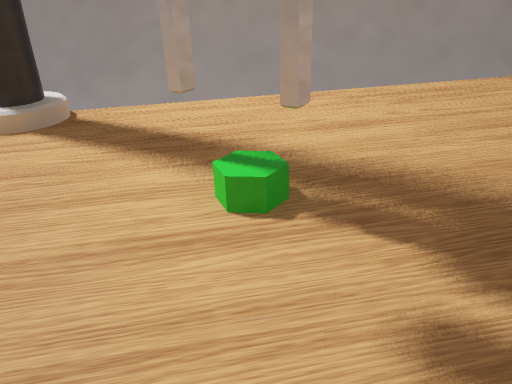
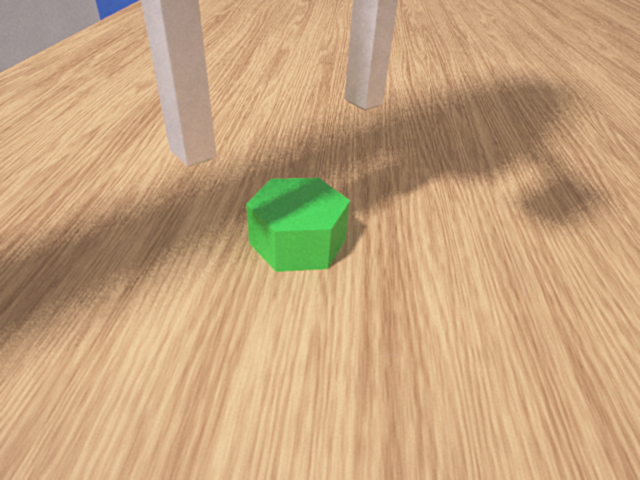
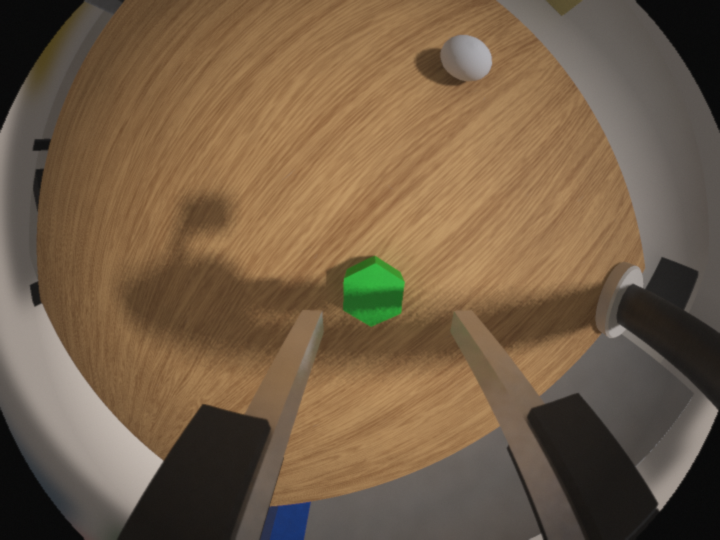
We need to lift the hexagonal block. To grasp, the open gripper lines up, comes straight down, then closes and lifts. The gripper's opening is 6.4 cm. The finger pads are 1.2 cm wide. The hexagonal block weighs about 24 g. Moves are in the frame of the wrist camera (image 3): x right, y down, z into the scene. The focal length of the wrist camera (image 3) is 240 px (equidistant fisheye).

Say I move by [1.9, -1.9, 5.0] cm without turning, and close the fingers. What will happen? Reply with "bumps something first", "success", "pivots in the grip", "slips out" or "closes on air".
bumps something first

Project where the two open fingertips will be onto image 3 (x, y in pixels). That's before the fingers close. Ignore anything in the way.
[361, 277] and [450, 278]

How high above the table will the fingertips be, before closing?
0.4 cm

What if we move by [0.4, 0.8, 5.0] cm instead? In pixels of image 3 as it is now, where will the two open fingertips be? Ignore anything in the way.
[340, 317] and [430, 317]

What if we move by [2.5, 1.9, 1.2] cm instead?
[372, 349] and [479, 345]

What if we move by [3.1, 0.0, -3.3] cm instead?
[397, 339] and [540, 329]
